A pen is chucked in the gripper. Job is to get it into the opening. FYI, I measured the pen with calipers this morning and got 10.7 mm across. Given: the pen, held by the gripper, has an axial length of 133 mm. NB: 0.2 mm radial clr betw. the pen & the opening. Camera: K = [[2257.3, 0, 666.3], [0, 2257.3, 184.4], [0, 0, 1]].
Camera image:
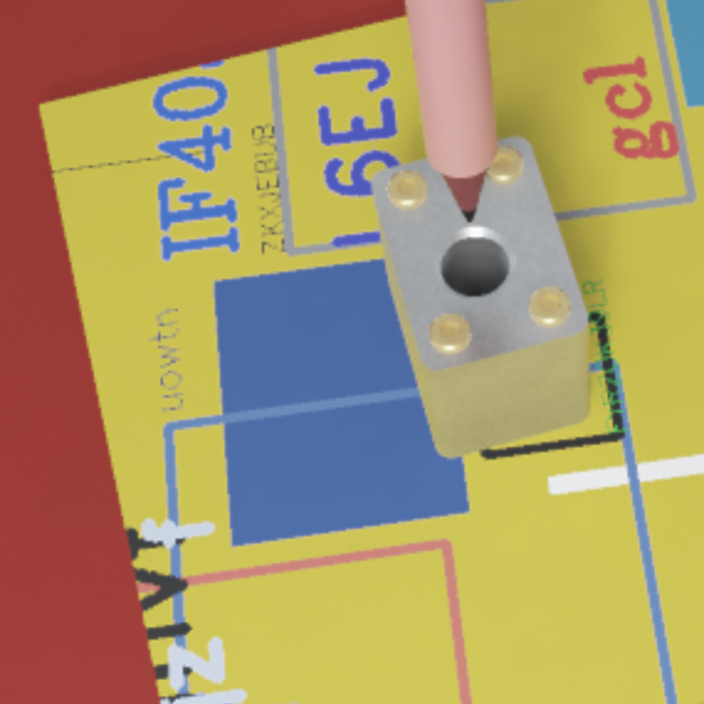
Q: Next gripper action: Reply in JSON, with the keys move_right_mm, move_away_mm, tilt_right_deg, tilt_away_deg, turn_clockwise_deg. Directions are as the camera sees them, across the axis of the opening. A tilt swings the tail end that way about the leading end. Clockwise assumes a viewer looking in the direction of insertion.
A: {"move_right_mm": 0.0, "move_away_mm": 0.0, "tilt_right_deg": 0, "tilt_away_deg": 0, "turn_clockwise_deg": 0}
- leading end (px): (469, 219)
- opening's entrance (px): (474, 262)
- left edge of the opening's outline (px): (440, 266)
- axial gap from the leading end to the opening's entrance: 13.8 mm
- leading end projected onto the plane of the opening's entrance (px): (474, 262)
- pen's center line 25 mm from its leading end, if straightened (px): (460, 133)
